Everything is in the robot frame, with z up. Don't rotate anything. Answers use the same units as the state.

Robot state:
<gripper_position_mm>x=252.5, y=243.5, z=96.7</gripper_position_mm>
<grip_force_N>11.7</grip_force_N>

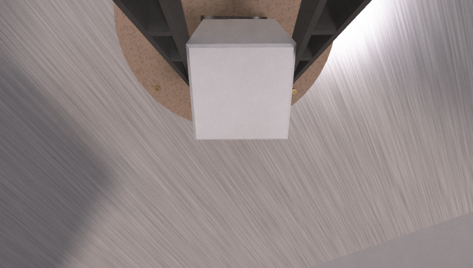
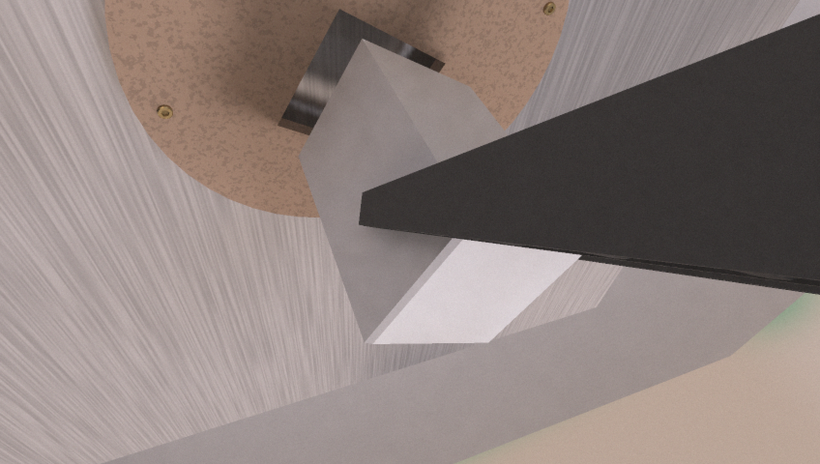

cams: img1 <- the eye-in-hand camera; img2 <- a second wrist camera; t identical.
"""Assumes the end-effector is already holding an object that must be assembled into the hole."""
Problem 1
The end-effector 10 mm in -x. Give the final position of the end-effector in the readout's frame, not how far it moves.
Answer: x=242.5, y=243.5, z=96.7
